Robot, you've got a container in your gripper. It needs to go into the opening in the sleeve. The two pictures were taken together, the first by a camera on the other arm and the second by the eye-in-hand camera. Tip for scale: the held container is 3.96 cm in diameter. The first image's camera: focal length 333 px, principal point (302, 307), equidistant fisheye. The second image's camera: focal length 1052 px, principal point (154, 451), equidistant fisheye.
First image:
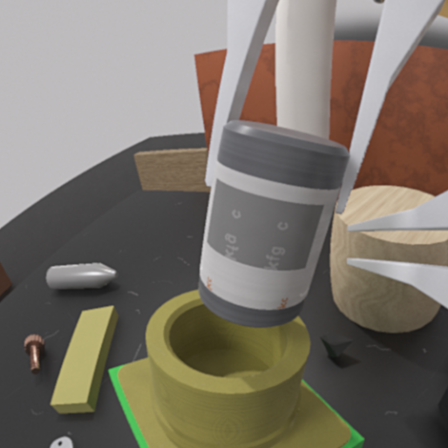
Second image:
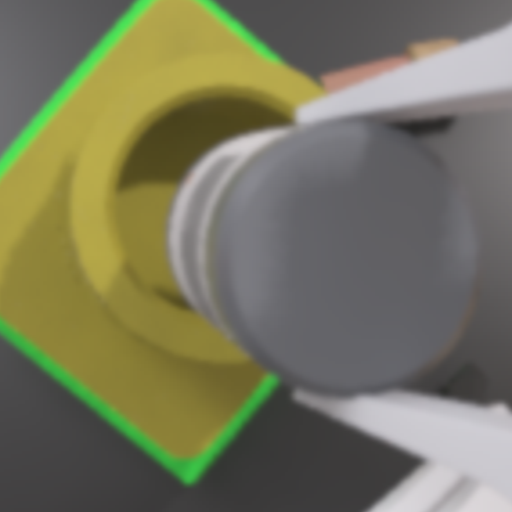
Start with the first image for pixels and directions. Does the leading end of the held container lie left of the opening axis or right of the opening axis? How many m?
0.0073 m right

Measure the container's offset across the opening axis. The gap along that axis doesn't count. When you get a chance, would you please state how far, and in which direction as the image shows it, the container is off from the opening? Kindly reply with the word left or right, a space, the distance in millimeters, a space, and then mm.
right 7.3 mm

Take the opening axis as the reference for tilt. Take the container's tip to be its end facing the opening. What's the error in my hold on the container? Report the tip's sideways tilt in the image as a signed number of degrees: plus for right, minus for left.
-4°

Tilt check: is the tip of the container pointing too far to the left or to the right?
left

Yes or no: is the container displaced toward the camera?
No

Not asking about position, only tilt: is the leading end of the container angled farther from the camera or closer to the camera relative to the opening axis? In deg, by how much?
1° farther

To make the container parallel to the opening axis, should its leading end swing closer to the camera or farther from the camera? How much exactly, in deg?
1° closer
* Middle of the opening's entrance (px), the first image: (228, 330)
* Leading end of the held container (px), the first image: (250, 297)
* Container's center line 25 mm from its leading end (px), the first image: (263, 237)
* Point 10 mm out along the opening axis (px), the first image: (230, 309)
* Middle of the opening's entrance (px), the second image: (229, 206)
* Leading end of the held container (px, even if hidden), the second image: (265, 236)
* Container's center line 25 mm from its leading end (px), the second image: (296, 244)
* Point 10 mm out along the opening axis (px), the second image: (238, 204)
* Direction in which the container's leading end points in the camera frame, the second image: [-0.11, -0.26, 0.96]
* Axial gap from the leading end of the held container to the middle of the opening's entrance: 0.0144 m
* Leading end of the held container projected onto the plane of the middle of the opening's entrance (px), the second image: (251, 237)
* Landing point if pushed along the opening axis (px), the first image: (247, 328)
